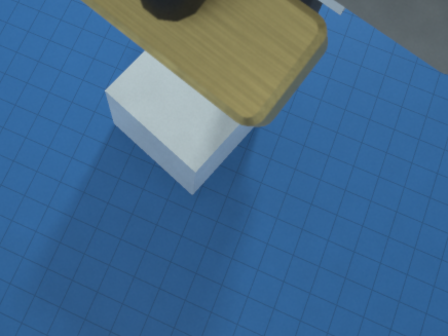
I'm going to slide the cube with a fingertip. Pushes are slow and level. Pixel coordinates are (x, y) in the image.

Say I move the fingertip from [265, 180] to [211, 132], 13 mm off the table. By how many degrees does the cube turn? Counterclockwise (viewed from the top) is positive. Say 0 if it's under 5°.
0
